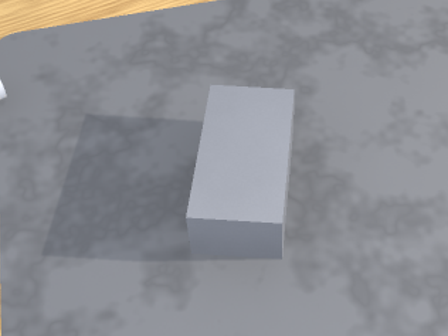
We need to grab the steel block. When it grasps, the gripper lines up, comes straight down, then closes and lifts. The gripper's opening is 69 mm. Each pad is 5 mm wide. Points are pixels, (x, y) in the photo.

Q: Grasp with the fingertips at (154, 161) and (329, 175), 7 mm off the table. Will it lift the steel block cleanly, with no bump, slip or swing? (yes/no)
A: yes
